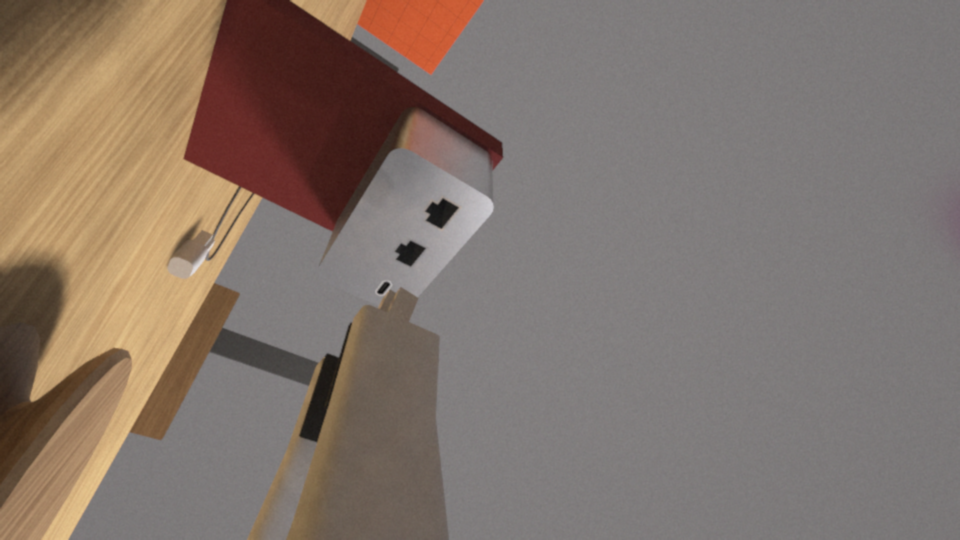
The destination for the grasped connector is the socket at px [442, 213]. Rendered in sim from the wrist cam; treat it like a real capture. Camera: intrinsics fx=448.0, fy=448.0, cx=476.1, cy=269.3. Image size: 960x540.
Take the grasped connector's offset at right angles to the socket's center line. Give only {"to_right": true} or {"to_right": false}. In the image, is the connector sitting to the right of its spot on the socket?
{"to_right": false}
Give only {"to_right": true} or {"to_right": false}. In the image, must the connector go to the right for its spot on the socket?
{"to_right": true}
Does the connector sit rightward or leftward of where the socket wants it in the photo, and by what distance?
Leftward, 9.0 mm
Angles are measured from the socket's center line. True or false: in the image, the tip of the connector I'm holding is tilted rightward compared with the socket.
True
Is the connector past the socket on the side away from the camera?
Yes
